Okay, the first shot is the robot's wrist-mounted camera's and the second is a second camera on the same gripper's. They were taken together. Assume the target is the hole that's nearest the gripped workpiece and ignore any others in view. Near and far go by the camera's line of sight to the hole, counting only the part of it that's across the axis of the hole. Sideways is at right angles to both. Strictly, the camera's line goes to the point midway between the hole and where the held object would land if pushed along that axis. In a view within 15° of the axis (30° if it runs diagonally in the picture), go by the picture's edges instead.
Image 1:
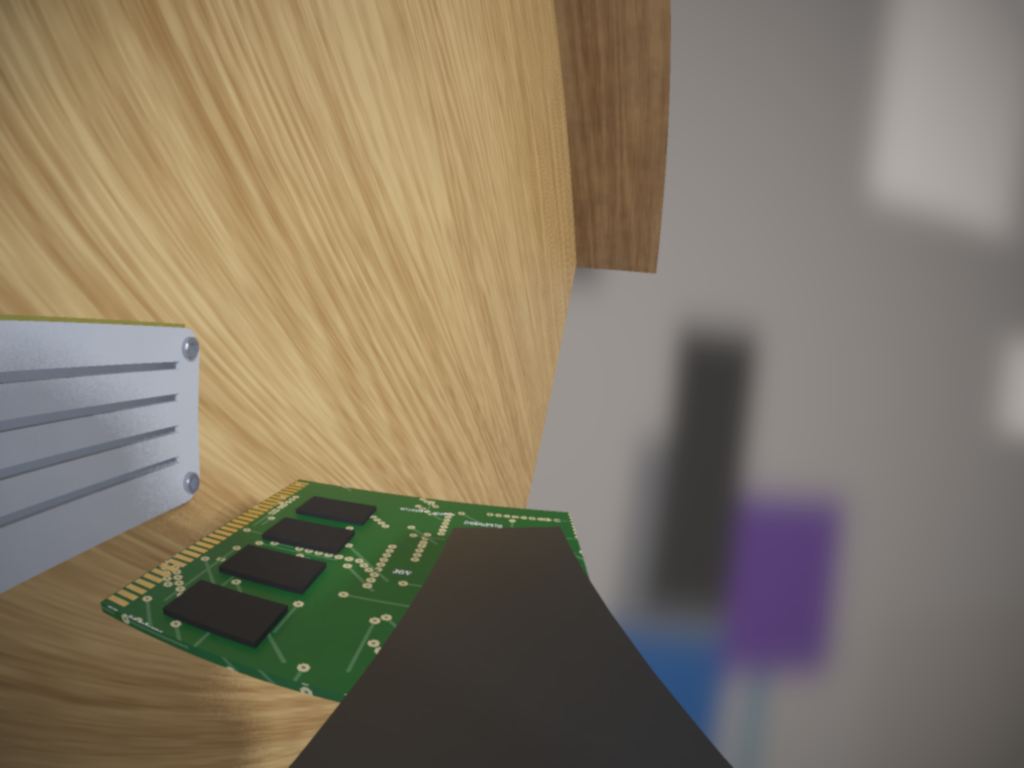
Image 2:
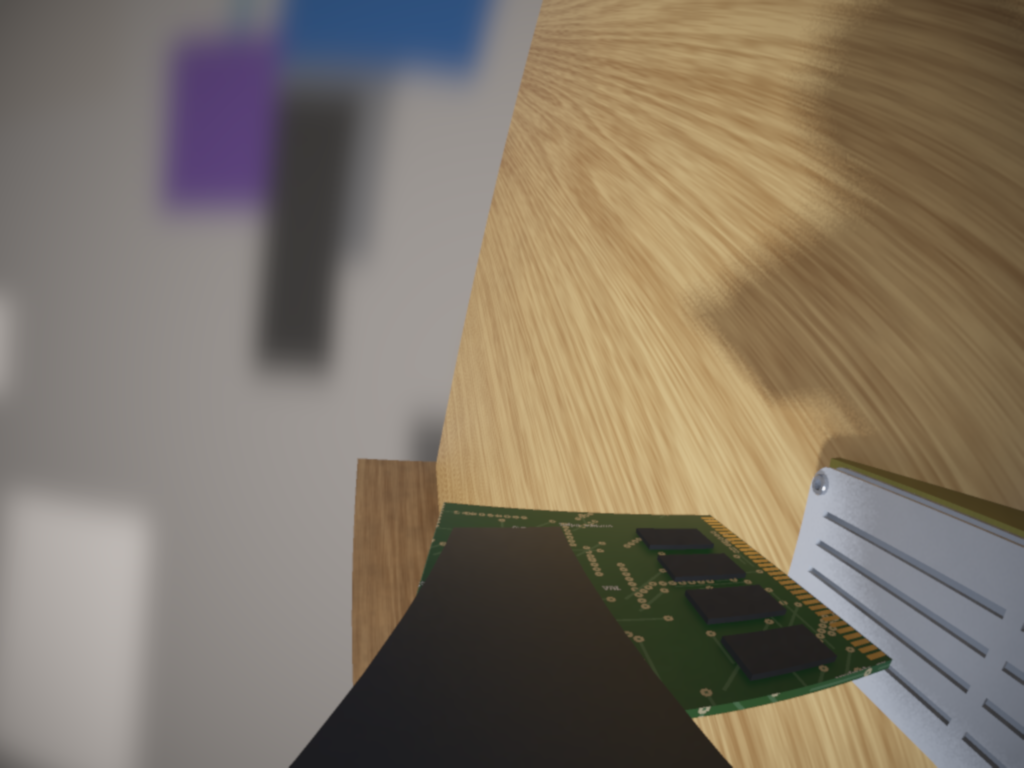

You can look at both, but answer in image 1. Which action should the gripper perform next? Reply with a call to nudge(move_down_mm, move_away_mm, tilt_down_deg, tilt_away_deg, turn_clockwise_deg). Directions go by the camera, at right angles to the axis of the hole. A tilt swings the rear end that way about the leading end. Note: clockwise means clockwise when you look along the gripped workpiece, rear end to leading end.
nudge(-0.2, 0.1, 0, 0, 0)
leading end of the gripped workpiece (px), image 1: (224, 528)
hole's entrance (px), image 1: (96, 488)
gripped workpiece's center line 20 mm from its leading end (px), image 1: (316, 550)
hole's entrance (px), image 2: (901, 556)
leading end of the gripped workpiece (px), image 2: (780, 573)
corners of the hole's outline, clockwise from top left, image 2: (825, 510), (1004, 608), (999, 618), (823, 517)
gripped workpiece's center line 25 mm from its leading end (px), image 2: (667, 580)
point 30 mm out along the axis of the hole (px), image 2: (815, 569)
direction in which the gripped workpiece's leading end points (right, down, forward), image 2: [1.00, 0.09, 0.04]
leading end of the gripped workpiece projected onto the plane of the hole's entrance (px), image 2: (902, 556)
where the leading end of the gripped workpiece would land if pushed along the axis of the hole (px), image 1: (95, 488)
